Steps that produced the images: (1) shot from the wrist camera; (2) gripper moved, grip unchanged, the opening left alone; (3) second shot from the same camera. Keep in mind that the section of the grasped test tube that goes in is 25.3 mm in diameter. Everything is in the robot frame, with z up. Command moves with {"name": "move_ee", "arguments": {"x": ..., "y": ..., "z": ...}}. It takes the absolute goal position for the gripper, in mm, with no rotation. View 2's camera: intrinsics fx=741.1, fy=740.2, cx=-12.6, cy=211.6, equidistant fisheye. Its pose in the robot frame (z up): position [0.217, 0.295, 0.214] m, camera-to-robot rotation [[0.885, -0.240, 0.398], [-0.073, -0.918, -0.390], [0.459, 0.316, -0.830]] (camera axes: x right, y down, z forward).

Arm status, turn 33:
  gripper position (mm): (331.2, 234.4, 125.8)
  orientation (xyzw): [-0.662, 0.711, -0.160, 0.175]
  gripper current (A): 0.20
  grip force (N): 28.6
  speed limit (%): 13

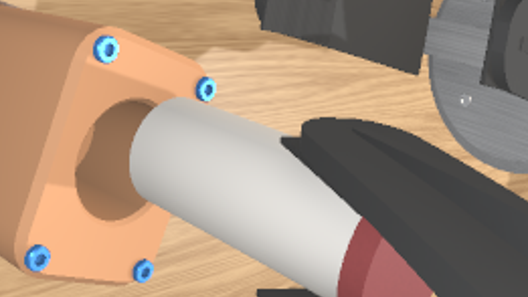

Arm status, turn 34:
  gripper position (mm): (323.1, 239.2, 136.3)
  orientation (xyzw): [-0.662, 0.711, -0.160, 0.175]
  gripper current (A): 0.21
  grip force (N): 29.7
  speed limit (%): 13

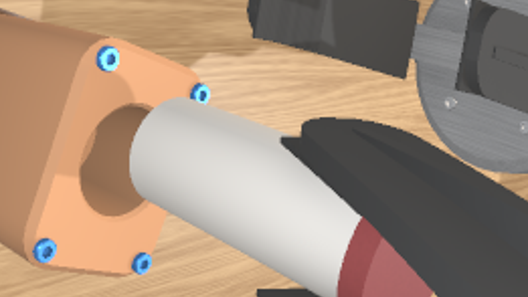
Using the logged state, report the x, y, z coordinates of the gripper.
(323.1, 239.2, 136.3)
